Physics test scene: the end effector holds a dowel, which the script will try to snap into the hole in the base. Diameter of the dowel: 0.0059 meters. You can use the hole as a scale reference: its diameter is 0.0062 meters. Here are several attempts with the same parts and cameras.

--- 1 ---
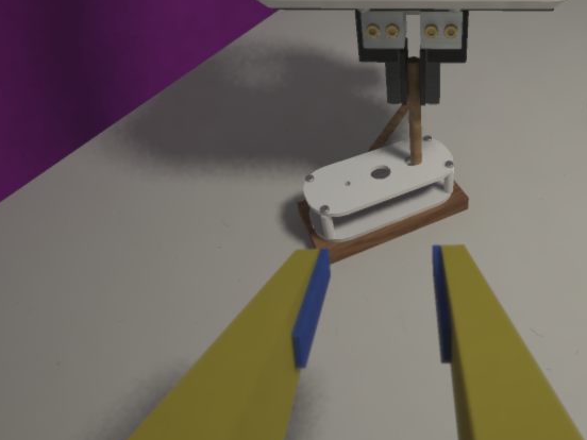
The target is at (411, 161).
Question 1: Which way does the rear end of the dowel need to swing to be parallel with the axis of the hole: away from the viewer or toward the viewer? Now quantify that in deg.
0°

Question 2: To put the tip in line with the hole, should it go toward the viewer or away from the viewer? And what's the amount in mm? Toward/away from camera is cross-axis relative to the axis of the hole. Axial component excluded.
0.2 mm away
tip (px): (416, 161)
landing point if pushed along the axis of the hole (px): (416, 161)
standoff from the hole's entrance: 0.2 mm

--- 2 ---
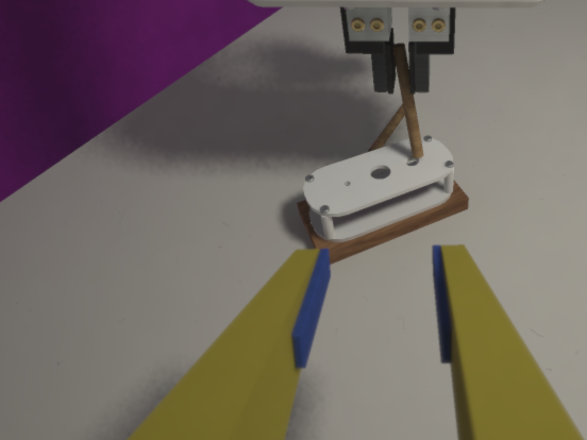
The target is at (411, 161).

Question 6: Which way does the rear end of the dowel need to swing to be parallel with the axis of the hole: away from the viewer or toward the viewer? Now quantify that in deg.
11° toward

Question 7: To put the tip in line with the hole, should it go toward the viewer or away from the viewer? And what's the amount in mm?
2.2 mm toward
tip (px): (418, 155)
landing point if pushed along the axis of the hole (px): (418, 158)
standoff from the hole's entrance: 1.9 mm

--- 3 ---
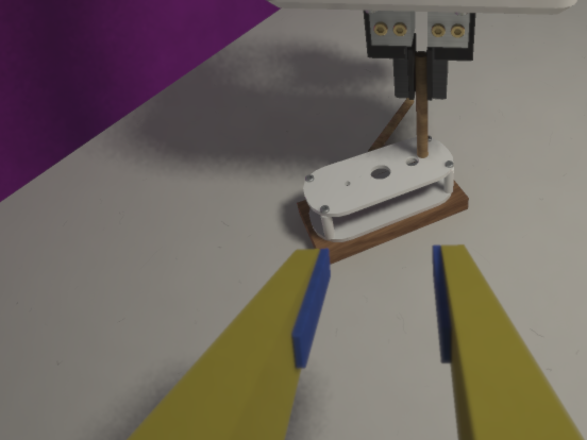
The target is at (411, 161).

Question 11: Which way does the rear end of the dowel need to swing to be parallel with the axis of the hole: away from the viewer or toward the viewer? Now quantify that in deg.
0°

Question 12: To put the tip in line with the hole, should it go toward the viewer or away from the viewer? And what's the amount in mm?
4.8 mm toward
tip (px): (422, 154)
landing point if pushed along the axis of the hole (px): (422, 154)
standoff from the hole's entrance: 0.2 mm

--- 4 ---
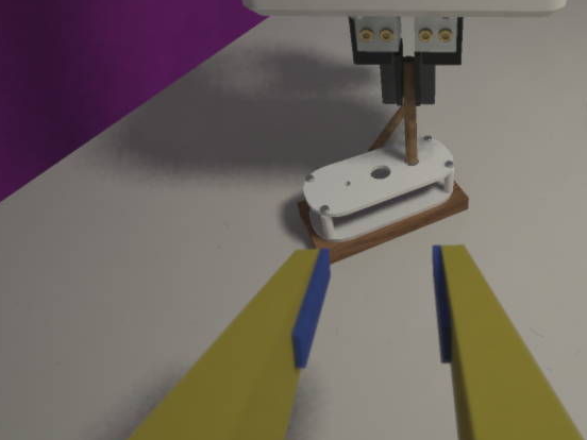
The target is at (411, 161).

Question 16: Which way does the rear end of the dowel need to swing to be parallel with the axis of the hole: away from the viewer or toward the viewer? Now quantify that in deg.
0°

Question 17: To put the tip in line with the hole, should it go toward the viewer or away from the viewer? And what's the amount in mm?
0.0 mm
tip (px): (411, 160)
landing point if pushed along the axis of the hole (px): (411, 161)
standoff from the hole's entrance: 0.4 mm

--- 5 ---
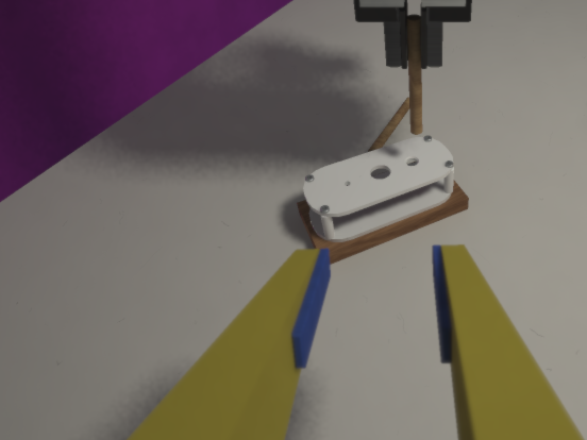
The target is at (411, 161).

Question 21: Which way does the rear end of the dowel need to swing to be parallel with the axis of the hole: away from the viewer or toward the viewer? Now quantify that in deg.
0°

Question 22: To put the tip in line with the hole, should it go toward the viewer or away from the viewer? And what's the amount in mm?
1.1 mm away
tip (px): (416, 131)
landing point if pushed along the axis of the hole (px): (417, 162)
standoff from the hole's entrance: 20.6 mm

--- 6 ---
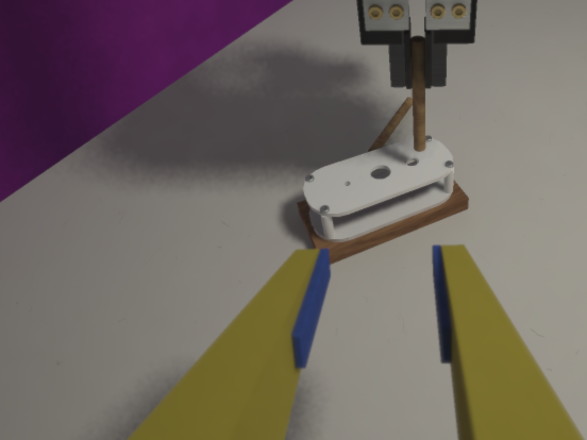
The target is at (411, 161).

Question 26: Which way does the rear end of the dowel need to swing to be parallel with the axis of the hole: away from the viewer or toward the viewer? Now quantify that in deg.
0°

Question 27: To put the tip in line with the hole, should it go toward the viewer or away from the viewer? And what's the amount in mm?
4.1 mm away
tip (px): (419, 147)
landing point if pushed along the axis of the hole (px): (420, 166)
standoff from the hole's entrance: 12.4 mm

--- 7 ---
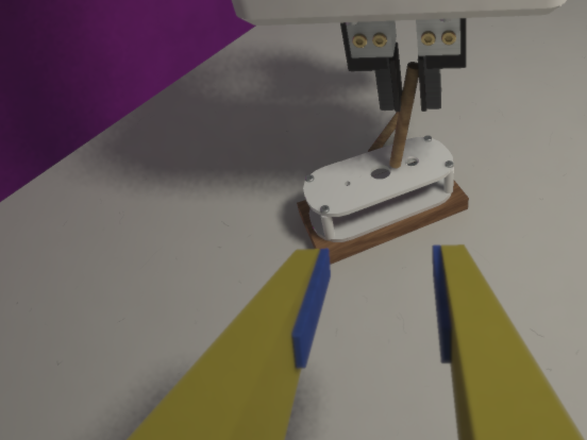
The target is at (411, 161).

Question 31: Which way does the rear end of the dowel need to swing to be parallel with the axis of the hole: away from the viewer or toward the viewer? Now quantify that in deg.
2° away

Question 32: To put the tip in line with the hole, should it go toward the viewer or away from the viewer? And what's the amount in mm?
4.0 mm away
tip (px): (395, 164)
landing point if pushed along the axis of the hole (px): (395, 167)
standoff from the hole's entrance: 2.0 mm

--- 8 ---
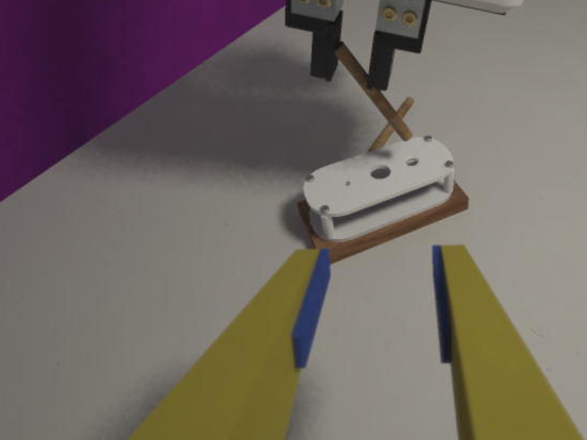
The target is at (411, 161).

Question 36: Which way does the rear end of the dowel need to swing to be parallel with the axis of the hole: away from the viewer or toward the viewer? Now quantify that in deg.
4° away

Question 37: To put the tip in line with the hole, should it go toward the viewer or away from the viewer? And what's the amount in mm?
1.6 mm away
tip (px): (407, 136)
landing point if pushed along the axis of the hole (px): (408, 163)
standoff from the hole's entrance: 17.7 mm
